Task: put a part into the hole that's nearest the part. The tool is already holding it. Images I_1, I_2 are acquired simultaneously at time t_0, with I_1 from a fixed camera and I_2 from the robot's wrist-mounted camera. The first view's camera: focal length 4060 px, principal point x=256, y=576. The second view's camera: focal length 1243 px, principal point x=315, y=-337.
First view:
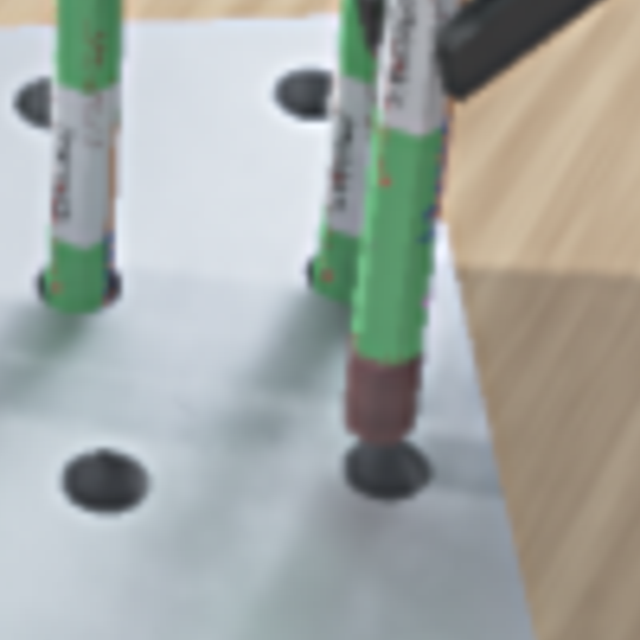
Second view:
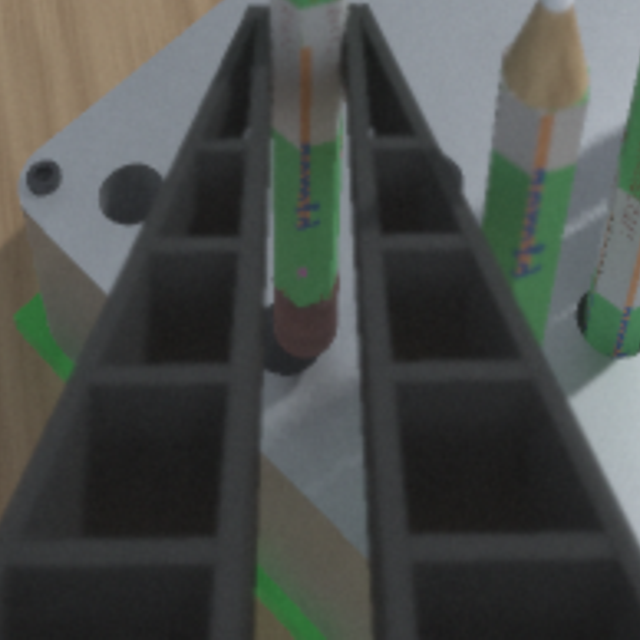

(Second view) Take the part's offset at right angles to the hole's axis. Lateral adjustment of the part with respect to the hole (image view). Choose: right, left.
Left
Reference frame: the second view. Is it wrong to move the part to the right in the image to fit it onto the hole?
Yes
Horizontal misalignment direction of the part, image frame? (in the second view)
right
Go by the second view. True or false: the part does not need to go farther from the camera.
False
